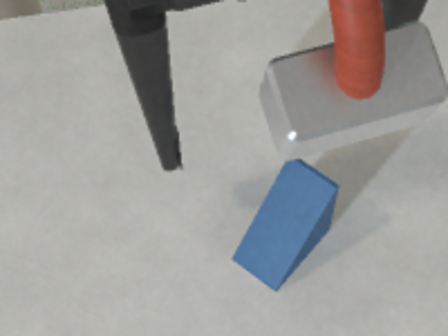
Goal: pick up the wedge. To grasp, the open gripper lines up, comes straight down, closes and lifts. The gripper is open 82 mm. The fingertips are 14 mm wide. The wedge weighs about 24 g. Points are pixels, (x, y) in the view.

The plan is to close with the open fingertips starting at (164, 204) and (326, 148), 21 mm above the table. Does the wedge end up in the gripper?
No
